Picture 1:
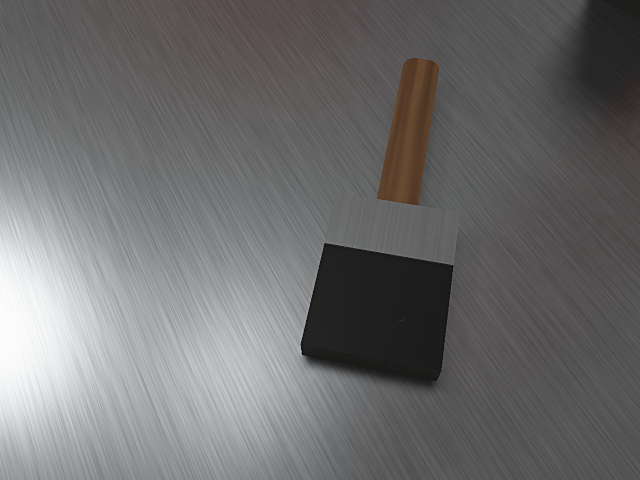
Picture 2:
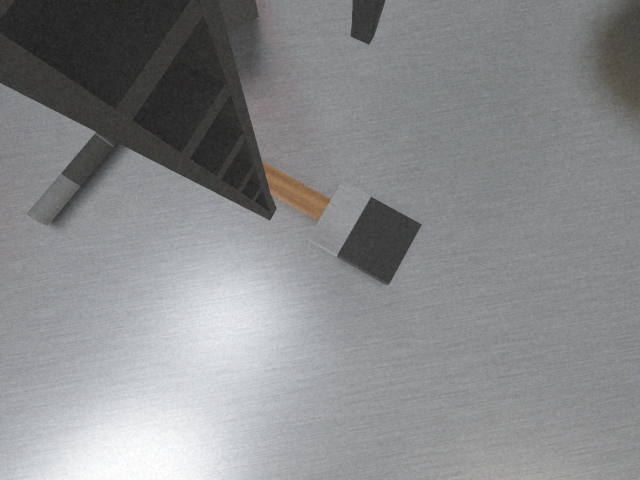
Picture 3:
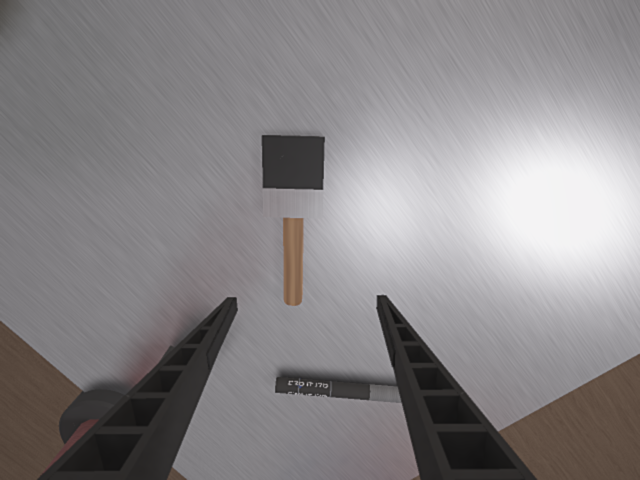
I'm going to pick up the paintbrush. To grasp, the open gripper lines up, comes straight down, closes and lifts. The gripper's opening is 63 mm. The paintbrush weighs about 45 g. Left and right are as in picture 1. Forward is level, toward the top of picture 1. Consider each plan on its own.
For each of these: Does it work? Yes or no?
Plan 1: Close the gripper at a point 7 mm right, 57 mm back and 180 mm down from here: Yes
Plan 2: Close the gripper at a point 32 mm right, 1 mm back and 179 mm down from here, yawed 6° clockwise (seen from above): No
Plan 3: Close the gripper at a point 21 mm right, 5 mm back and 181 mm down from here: Yes
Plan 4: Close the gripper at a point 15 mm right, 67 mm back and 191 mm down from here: No
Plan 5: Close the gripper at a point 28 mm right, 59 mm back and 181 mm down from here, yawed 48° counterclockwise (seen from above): No
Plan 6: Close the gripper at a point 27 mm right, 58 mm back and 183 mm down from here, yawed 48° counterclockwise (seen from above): No
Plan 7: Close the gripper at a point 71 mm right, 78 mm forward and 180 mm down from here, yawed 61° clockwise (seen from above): No
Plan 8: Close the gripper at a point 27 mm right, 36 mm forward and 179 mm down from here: Yes
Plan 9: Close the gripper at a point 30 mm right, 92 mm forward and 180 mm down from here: No
